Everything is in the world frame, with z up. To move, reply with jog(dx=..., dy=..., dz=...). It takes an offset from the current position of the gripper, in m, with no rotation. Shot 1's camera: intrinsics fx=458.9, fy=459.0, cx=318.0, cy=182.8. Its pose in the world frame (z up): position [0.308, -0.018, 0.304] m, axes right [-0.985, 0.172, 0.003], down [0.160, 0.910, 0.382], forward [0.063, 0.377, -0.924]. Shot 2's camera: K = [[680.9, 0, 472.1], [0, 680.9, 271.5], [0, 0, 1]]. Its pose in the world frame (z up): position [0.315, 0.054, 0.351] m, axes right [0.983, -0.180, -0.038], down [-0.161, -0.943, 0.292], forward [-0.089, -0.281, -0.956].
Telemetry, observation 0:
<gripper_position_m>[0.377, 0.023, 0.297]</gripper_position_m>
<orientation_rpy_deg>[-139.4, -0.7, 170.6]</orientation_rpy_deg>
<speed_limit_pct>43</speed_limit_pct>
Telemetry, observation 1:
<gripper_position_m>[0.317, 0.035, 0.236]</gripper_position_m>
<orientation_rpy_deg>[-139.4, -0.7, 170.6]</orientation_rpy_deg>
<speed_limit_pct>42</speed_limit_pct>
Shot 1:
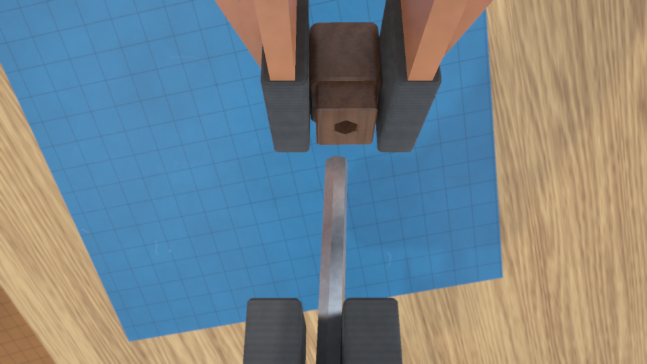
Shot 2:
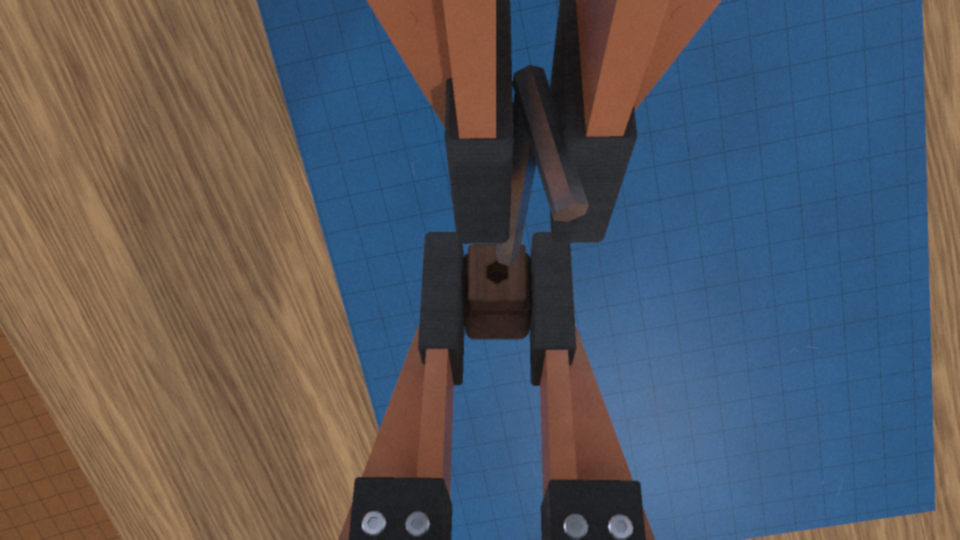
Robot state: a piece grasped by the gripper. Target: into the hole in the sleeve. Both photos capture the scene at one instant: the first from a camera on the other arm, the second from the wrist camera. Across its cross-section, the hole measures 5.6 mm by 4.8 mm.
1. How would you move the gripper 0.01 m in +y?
jog(dx=0.000, dy=0.010, dz=0.000)
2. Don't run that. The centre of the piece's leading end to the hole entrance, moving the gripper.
jog(dx=-0.003, dy=-0.005, dz=-0.006)
